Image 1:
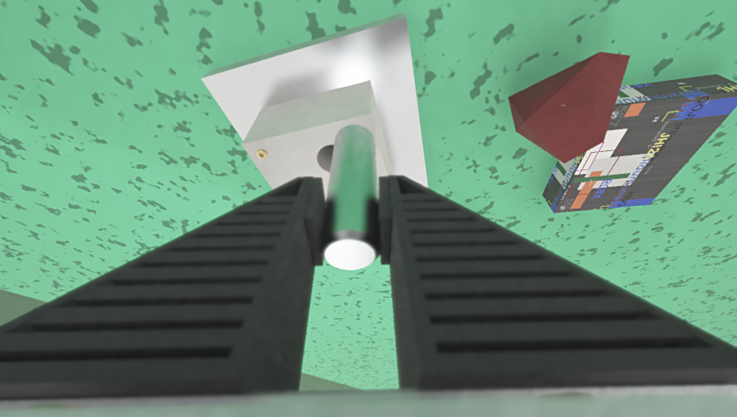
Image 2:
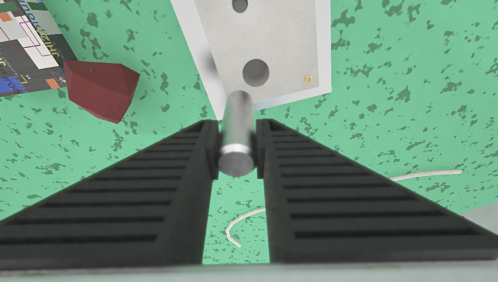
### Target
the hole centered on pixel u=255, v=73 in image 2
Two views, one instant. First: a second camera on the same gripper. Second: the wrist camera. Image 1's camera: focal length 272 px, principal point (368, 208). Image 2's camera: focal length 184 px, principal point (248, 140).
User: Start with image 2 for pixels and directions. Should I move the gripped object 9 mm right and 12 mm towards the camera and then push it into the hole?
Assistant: No. Tilt the gripped object's back end 2 deg towards the camera, pivoting on its tip. Then make that move, and slide it straight in.
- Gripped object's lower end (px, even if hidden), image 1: (355, 141)
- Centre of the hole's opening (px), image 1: (334, 159)
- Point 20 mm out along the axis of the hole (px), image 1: (329, 195)
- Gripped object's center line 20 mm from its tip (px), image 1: (353, 177)
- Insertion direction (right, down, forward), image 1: [0.00, -0.73, 0.69]
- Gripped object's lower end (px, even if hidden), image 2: (239, 102)
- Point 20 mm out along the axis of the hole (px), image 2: (258, 84)
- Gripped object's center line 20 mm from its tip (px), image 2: (238, 120)
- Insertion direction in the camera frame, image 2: [-0.03, -0.54, 0.84]
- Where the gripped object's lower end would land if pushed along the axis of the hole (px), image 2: (239, 97)
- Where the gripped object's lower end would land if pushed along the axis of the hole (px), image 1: (355, 130)
